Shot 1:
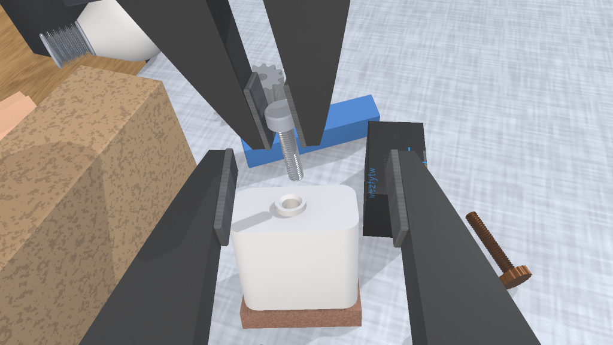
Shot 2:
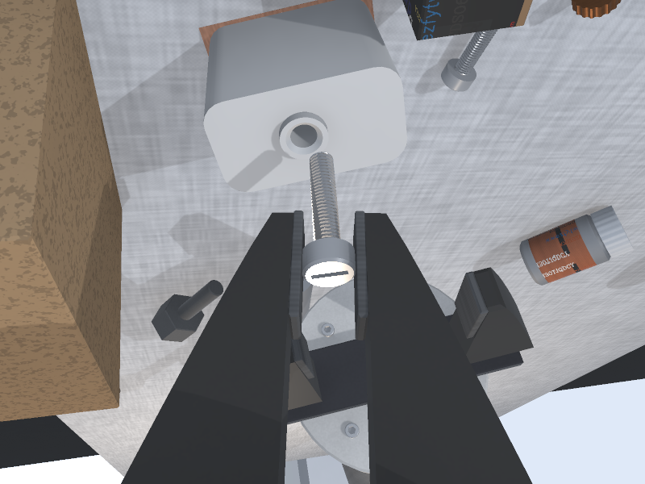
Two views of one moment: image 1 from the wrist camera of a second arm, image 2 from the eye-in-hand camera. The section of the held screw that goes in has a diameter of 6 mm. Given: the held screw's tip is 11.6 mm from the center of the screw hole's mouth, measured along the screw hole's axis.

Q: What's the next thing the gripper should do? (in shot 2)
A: Swing the held screw's rear end 5° right and 11° to the near side, pivoting on its tip. Move the held screw 3.3 mm left and 1.0 mm to the far side. Then guide it straight in.

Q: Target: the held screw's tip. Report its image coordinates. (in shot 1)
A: [296, 176]

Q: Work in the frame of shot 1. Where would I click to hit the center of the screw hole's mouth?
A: [290, 201]

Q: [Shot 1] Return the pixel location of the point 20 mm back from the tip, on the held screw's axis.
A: [287, 137]

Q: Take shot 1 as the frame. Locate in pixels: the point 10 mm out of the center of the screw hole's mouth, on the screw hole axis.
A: [288, 181]

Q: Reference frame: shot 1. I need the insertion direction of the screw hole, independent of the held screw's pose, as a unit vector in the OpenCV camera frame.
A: [0.06, 0.83, 0.56]

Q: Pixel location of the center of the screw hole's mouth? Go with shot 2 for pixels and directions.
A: [304, 139]

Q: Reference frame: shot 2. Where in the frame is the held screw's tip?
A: [321, 159]

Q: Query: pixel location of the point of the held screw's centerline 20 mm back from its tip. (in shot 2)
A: [326, 226]

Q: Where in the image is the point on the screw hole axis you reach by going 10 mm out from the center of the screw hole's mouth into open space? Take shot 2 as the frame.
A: [308, 161]

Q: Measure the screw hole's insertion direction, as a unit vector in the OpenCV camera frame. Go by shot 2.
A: [-0.12, -0.69, 0.71]

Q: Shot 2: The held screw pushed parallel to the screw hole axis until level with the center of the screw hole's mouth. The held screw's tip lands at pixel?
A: [316, 133]

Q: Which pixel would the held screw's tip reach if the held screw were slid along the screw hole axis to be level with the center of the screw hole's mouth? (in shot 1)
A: [298, 199]

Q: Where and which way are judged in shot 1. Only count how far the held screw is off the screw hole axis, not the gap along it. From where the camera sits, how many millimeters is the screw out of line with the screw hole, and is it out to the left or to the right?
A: 3.4 mm, to the right

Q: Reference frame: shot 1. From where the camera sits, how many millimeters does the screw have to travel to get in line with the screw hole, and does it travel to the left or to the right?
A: 3.4 mm, to the left

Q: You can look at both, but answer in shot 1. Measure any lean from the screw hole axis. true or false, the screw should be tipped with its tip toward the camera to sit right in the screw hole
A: true

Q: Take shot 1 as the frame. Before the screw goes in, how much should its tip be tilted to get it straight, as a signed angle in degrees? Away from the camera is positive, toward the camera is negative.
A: -10°

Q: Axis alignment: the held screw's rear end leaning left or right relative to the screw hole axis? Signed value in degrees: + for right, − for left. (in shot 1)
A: -6

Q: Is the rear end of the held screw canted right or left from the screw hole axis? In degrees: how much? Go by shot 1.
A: 6° left
